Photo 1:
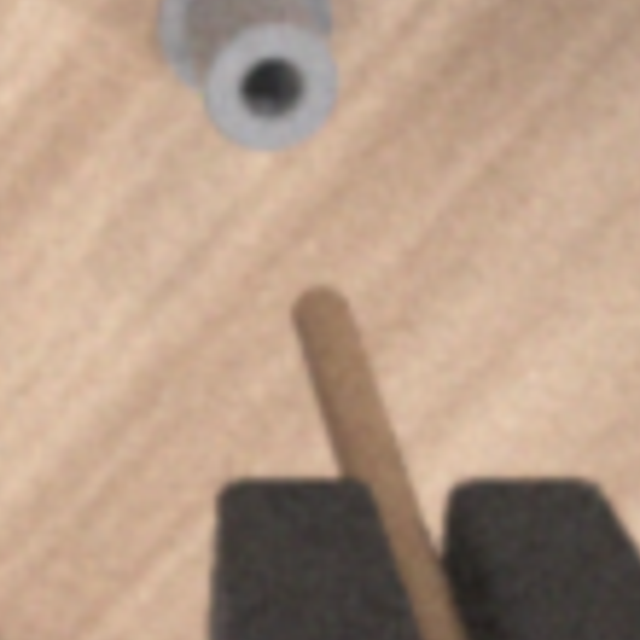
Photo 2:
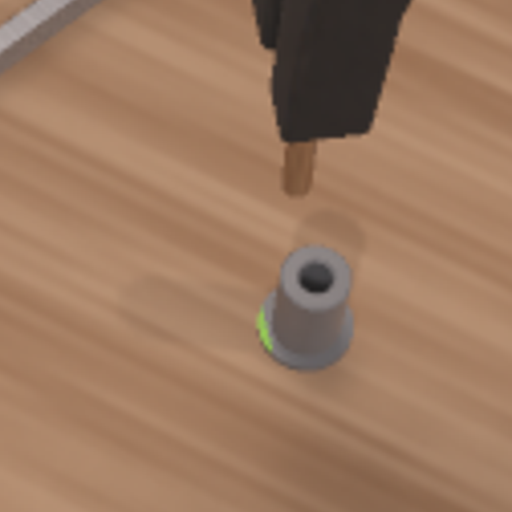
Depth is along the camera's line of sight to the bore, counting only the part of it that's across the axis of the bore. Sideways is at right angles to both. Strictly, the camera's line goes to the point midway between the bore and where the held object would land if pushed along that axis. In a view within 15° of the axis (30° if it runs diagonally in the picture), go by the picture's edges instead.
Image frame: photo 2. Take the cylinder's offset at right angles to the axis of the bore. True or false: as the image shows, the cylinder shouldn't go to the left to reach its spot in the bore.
True
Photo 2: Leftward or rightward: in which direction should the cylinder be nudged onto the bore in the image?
Rightward
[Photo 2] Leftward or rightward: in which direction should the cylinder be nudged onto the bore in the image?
Rightward
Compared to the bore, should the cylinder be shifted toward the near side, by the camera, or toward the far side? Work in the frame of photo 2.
Toward the far side, 2 mm.
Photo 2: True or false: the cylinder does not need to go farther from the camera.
False
